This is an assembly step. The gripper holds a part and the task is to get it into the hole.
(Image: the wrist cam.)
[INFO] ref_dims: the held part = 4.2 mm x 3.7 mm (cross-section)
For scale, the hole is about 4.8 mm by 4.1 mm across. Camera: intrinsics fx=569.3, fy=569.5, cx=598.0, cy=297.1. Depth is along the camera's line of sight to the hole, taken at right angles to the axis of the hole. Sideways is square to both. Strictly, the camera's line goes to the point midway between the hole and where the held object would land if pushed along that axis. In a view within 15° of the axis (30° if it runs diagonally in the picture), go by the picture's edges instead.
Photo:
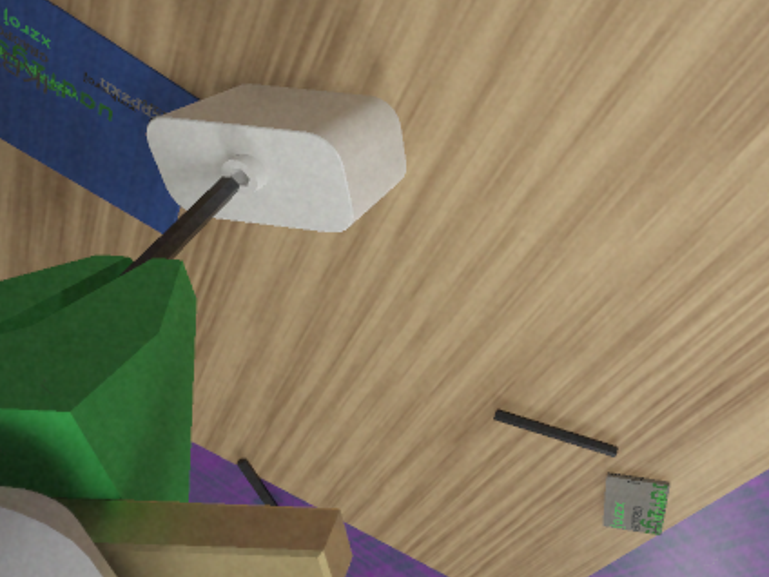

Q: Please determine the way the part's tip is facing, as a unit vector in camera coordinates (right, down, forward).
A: [0.06, -0.68, 0.73]

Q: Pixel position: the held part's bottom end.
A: x=230, y=183

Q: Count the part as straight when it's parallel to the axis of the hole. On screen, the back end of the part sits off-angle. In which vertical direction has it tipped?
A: Down

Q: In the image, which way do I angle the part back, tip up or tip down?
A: Tip down

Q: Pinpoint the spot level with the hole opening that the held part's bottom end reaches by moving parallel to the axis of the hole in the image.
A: x=239, y=178

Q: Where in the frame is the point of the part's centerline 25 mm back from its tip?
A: x=160, y=254

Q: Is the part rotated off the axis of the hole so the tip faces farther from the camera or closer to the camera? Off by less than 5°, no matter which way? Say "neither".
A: neither

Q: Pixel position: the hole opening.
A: x=239, y=177

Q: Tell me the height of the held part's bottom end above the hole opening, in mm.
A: 3.0 mm

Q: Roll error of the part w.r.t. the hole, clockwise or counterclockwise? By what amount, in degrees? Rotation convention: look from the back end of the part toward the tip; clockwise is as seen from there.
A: Can't tell exactly from this view: somewhere between 25° clockwise and 6° counterclockwise. I'd look again from closer, or from another side.
